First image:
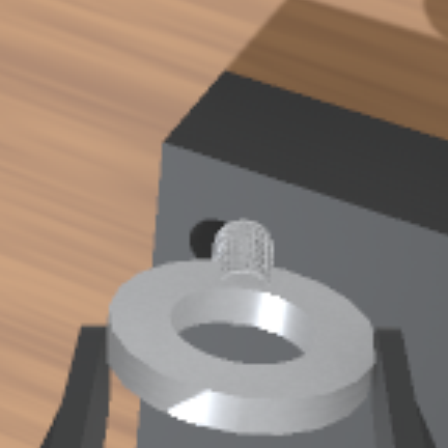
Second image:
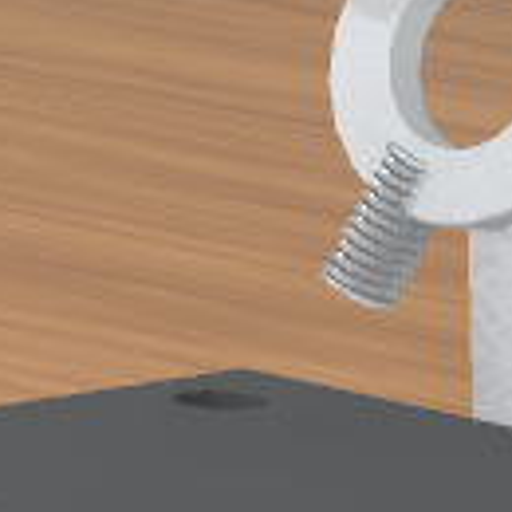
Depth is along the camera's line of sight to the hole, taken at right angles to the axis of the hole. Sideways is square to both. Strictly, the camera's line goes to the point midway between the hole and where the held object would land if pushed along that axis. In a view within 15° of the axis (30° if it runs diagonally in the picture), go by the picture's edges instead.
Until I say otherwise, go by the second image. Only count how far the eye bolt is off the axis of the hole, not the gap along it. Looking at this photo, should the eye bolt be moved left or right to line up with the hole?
It should be moved left.

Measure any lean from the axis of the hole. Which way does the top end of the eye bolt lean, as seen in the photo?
Right

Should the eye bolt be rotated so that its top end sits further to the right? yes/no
no

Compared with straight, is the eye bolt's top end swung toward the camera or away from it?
The top end is swung toward the camera.

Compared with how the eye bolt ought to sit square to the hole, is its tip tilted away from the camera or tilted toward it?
Away from the camera

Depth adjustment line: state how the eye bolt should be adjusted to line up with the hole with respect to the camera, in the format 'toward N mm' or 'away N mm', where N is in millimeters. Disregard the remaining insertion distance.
toward 3 mm

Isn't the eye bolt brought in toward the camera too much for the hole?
No
